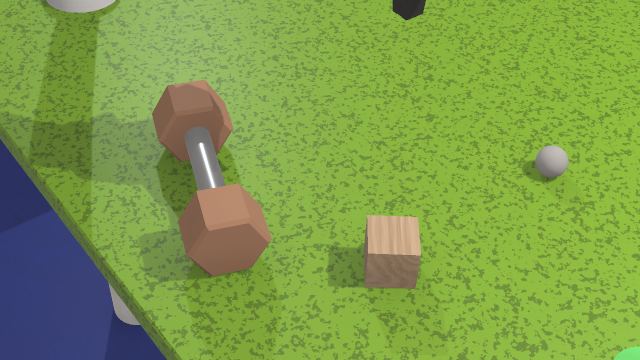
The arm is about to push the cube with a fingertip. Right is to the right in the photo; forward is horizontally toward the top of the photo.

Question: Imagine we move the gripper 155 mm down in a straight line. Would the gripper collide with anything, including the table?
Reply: No.
